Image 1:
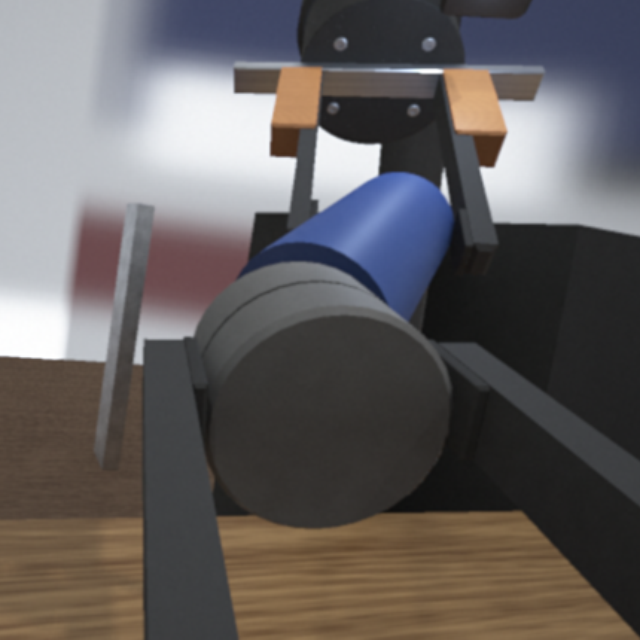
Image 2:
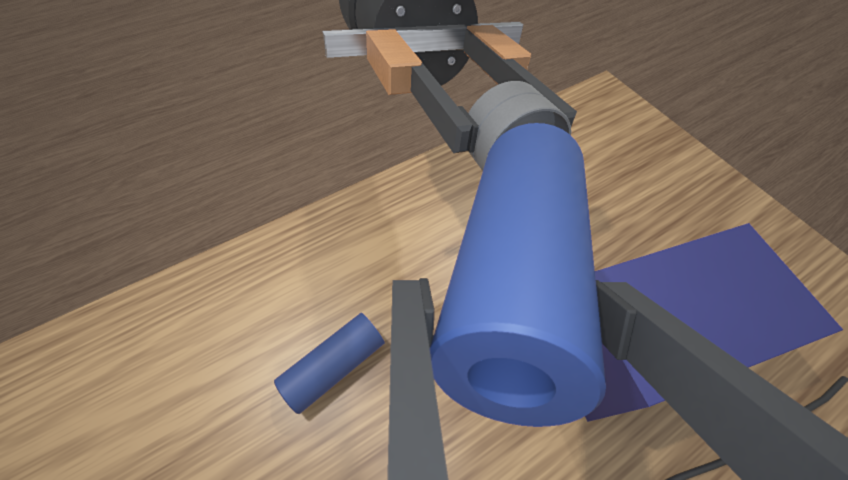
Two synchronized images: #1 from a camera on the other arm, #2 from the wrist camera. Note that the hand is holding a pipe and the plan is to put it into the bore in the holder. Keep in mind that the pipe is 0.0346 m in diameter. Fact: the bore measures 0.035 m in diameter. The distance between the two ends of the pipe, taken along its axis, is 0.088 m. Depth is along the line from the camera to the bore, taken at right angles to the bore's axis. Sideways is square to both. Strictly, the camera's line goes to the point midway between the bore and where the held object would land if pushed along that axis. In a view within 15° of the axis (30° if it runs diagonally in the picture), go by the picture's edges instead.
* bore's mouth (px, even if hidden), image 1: (289, 358)
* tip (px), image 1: (305, 323)
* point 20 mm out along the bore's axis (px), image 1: (266, 319)
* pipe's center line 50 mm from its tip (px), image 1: (366, 256)
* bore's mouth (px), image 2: (529, 152)
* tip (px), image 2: (533, 168)
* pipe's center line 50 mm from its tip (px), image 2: (523, 258)
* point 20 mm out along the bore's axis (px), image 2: (556, 182)
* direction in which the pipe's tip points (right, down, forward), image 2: [0.26, -0.62, 0.74]
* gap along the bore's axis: 13 mm
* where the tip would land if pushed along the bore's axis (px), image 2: (516, 150)
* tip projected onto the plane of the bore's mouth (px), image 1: (324, 348)
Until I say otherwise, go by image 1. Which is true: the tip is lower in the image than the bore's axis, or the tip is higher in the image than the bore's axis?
higher
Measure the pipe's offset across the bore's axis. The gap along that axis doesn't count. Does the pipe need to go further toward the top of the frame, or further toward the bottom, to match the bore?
Further toward the bottom
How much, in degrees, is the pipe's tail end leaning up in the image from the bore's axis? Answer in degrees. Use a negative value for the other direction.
3
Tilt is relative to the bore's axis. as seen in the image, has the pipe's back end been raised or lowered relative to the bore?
it's been raised.
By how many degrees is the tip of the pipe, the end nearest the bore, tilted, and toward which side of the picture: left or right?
35° to the left
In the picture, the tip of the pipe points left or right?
left
